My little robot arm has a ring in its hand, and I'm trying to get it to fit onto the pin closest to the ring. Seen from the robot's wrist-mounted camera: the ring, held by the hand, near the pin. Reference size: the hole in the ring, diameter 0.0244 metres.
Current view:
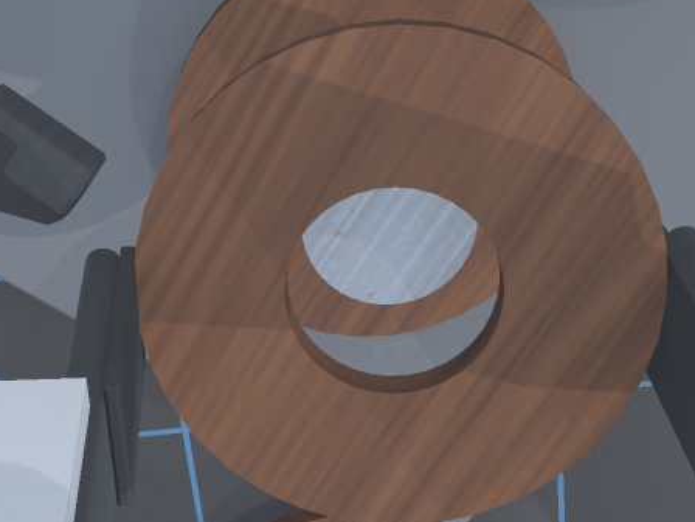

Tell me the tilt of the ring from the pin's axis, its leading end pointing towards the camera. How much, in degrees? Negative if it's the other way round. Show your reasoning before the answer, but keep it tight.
Leading end at (392, 279)
10 mm back along its center line: (393, 308)
If it were straight, that would be at (400, 313)
The difference has a component of 6.6 px closer to the camera
At about 8.41 px/mm, that's 6.6 / 8.41 = 0.8 mm
Its back end leans asin(0.8 / 10) = 5° that way, so its leading end points farther from the camera
=> -5
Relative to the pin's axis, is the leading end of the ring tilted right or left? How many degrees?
Right, 3 degrees
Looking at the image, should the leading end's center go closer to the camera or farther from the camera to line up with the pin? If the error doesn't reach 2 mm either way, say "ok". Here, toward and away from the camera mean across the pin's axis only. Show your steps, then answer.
Leading end at (392, 279), pin at (389, 224)
Gap along the axis ≈ 7.4 mm
Pushed straight on, it lands at (387, 256)
Its miss has a component of 30.6 px farther from the camera
Scale that way ≈ 7.73 px/mm
Offset = 30.6 / 7.73 = 4.0 mm
=> Closer
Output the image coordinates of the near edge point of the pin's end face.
(370, 142)
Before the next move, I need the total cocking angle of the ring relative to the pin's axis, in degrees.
5 degrees
